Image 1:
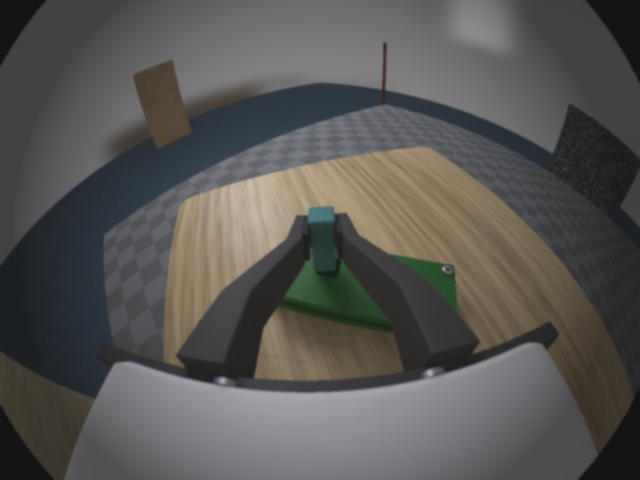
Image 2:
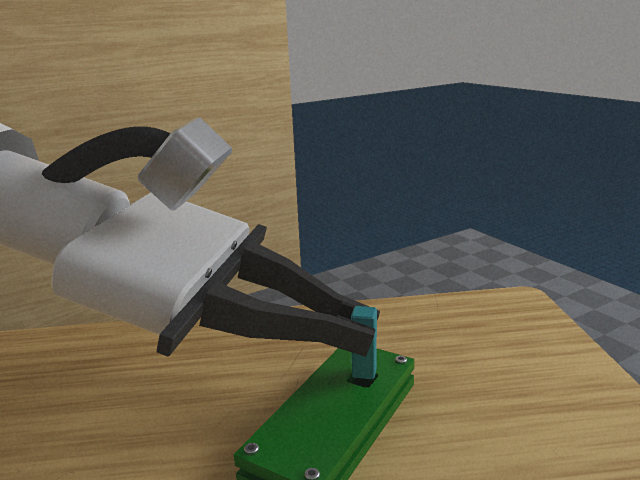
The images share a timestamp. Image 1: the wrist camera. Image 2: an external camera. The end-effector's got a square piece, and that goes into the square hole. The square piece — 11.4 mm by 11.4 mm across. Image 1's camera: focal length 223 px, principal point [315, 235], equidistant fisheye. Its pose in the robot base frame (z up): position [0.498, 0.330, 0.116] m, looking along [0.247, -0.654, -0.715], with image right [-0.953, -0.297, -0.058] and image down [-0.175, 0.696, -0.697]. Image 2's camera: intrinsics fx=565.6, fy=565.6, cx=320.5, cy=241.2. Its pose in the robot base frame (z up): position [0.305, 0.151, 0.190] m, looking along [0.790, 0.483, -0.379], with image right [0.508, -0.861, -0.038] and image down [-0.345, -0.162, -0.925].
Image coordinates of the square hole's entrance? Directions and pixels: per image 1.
[328, 266]
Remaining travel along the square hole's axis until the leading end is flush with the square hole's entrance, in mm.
2 mm
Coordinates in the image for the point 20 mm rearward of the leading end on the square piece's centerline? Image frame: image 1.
[322, 238]
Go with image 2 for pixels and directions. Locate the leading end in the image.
[364, 372]
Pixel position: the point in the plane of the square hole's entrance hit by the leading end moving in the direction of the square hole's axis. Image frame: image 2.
[364, 375]
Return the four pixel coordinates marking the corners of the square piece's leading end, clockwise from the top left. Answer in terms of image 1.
[315, 257], [333, 256], [334, 270], [315, 271]
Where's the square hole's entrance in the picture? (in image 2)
[362, 377]
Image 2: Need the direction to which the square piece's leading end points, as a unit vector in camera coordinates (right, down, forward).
[0.03, 0.93, 0.37]
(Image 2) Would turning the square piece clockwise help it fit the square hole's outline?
Yes.
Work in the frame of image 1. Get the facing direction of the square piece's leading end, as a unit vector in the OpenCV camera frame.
[0.07, 0.70, 0.71]
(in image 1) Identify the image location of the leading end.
[324, 263]
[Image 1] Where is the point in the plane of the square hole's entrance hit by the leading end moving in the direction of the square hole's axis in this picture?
[324, 265]
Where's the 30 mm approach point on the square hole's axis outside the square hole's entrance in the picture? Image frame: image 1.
[327, 226]
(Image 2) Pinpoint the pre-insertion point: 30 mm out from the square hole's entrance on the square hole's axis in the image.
[361, 326]
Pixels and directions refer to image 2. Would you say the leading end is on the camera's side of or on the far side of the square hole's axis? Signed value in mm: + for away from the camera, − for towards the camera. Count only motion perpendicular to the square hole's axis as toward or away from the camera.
2
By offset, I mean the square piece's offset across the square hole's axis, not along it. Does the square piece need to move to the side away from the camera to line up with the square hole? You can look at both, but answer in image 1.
No
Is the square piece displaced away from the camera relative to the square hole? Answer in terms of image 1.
Yes
